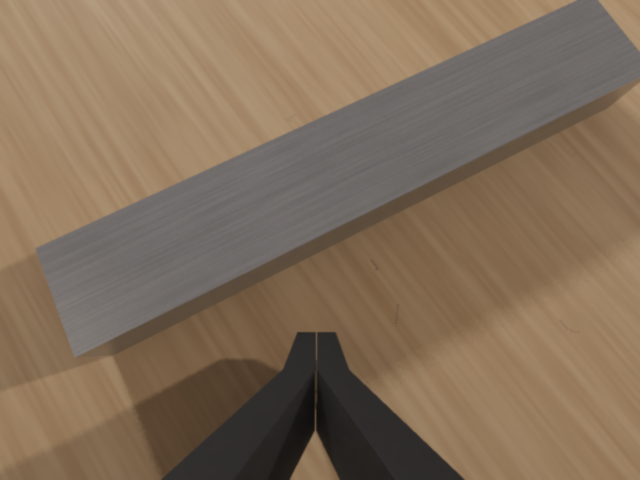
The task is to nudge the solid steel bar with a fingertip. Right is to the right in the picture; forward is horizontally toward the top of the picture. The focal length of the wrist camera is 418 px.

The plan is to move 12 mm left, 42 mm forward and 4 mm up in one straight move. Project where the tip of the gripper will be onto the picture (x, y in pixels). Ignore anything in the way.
[266, 180]

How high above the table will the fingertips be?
9 mm

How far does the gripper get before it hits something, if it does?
About 16 mm
